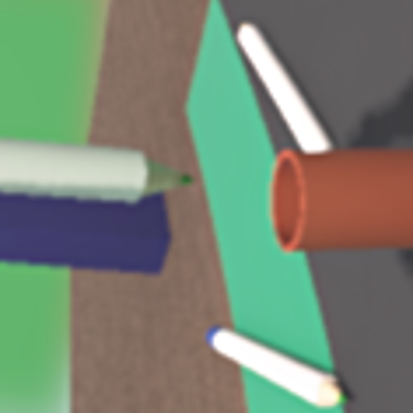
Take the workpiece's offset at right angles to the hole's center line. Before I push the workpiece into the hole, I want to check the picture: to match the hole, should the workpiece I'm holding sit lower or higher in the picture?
lower
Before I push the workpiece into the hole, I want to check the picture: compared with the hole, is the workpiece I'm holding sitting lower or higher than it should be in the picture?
higher
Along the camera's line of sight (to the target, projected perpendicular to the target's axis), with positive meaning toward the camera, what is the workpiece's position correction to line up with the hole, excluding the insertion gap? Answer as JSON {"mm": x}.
{"mm": 7}
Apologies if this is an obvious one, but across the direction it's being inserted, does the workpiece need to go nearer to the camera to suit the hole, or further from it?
nearer
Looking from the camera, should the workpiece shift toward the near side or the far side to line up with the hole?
Near side
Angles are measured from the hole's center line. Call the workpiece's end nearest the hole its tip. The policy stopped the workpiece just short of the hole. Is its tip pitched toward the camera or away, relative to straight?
Its tip is pitched away from the camera.
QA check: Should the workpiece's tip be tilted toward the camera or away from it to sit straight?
The tip should be tilted 18° toward the camera.
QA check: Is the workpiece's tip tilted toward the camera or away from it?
The tip is tilted 18° away from the camera.
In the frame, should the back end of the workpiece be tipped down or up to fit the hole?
down
